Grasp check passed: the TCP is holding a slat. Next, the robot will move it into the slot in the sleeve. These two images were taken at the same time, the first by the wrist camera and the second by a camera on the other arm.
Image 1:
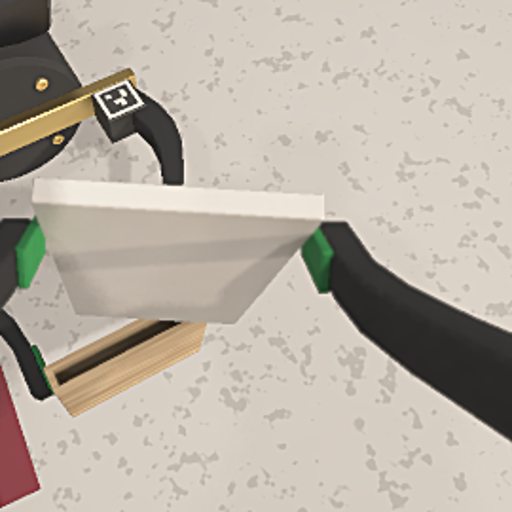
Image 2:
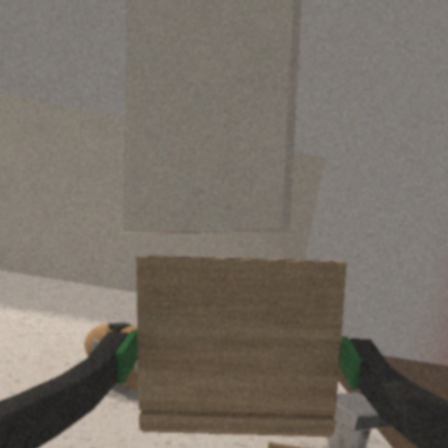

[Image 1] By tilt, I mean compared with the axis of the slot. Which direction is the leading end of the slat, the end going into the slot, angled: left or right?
left
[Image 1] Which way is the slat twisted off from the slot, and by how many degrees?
Clockwise, 31°
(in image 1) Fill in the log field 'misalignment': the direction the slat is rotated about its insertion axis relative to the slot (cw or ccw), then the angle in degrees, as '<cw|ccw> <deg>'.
cw 31
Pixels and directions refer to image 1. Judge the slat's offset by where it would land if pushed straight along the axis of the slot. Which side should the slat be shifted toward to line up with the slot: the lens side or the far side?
the lens side
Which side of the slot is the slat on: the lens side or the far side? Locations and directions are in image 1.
the far side
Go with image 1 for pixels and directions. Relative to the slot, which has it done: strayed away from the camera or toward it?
away
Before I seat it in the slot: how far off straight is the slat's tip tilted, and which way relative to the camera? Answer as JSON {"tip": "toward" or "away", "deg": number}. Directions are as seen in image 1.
{"tip": "away", "deg": 6}
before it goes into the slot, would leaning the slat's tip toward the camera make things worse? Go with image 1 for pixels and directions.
no
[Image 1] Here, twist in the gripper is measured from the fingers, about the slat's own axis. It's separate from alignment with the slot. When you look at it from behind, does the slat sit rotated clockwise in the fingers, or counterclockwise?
clockwise
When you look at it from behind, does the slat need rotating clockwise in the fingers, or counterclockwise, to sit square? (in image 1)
counterclockwise
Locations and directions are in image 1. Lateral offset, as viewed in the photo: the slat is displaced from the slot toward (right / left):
Right
